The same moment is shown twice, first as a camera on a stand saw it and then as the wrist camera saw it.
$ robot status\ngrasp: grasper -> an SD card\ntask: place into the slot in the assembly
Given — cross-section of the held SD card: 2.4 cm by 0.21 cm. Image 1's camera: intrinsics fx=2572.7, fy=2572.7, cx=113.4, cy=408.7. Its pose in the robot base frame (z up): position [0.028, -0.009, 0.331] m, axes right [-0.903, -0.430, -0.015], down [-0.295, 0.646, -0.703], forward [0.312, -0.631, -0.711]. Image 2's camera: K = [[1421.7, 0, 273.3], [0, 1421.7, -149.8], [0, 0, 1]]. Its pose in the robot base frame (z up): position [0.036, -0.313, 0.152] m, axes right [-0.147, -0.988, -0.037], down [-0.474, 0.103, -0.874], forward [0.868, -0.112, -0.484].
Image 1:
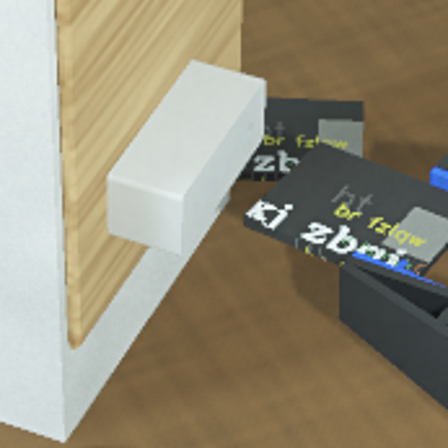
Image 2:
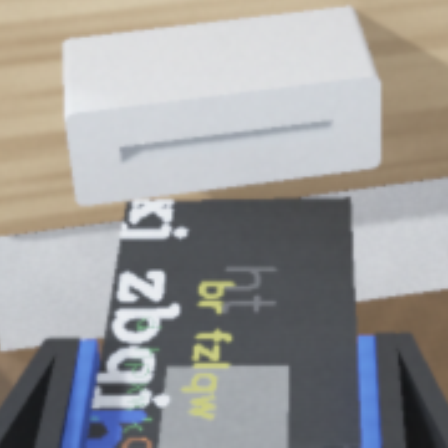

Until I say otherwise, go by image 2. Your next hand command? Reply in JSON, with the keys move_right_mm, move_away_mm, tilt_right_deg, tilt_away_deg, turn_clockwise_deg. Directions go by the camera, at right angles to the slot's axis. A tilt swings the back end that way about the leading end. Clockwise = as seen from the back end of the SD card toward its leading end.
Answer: {"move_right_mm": 0.0, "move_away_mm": 0.1, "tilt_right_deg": 9, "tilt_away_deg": 3, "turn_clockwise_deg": 0}
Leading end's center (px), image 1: (281,182)
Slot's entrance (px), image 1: (224,166)
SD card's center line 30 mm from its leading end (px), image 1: (434,244)
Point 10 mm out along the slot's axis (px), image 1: (278,182)
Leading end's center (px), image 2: (239,205)
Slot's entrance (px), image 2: (227,141)
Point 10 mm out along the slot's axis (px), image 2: (238,202)
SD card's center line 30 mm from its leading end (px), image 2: (225,436)
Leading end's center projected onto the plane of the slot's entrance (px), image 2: (227,140)
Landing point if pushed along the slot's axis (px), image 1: (224,166)

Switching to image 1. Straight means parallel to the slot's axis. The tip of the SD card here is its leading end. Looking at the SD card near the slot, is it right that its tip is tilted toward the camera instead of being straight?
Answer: No

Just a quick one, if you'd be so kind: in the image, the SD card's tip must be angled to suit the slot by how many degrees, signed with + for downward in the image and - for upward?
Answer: +5°

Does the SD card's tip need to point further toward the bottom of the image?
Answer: Yes
